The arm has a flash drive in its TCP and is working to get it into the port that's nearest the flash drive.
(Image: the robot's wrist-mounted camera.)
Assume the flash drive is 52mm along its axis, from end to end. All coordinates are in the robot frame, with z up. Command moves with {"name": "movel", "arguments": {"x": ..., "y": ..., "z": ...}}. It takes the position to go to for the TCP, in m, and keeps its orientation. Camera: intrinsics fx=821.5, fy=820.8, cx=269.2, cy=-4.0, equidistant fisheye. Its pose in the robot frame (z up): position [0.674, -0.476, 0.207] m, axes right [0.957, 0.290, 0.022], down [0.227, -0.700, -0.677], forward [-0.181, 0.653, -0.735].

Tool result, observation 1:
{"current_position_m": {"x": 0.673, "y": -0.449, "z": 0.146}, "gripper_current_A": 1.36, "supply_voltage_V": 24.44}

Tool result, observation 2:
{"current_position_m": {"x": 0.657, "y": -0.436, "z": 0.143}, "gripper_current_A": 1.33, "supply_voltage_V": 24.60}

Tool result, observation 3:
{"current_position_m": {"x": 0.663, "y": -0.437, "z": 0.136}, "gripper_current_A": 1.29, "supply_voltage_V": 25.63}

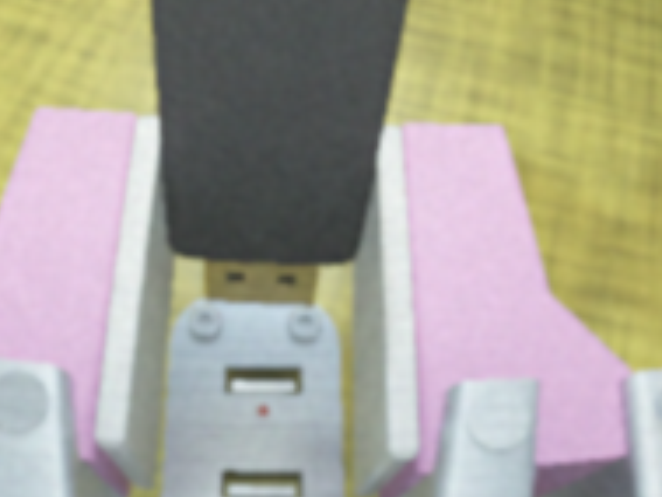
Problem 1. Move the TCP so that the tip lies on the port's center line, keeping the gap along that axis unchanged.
{"name": "movel", "arguments": {"x": 0.663, "y": -0.435, "z": 0.136}}
